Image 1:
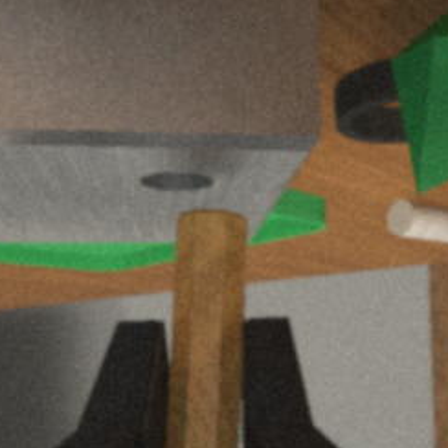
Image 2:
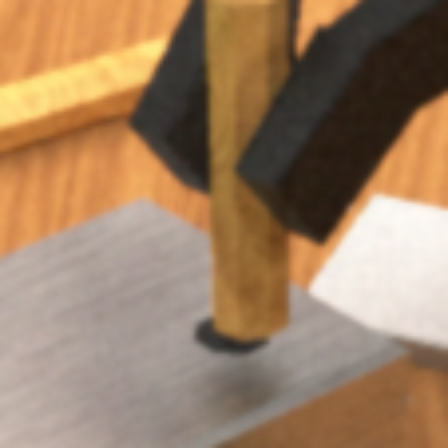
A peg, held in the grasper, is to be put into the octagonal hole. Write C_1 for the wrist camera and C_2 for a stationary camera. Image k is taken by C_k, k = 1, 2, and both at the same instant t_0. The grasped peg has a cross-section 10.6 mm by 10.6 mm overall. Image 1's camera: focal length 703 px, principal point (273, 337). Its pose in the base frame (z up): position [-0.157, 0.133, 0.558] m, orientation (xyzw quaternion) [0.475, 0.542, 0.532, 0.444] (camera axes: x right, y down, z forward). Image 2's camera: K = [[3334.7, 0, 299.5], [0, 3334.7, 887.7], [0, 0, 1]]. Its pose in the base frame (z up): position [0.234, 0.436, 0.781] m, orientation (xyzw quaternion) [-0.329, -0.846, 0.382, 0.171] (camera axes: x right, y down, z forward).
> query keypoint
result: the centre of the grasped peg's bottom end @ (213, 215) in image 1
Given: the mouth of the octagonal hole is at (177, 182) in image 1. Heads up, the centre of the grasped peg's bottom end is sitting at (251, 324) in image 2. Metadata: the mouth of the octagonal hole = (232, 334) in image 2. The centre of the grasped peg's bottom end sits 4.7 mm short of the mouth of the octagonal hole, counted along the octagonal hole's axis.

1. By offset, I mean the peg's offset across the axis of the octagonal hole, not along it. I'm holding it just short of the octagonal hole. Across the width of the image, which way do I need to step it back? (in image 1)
To the left.
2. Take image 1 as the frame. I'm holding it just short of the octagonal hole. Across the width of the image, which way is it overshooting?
To the right.
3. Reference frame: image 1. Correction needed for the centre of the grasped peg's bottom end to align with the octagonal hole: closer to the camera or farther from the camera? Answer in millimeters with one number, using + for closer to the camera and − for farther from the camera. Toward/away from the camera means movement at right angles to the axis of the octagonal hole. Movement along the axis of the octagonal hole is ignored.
1.9
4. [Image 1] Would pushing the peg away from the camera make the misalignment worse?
Yes
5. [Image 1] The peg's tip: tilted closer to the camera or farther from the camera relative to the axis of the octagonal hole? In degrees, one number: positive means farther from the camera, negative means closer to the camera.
0
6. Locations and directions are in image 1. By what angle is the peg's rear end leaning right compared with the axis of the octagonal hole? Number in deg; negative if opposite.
-4
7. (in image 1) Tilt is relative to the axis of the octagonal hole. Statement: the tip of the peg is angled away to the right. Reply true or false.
true
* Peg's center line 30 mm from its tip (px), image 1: (205, 411)
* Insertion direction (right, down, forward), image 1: [-0.02, -1.00, 0.04]
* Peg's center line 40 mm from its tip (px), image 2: (247, 57)
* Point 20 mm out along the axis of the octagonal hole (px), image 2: (236, 209)
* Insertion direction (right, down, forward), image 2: [-0.04, 0.76, 0.65]
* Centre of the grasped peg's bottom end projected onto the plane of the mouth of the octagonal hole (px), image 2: (250, 353)
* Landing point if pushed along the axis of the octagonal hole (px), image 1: (212, 185)
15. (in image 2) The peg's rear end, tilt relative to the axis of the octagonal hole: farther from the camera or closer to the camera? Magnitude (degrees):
Farther, 3°
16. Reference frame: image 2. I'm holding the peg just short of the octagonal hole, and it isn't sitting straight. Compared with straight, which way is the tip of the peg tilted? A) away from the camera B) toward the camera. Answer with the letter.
B
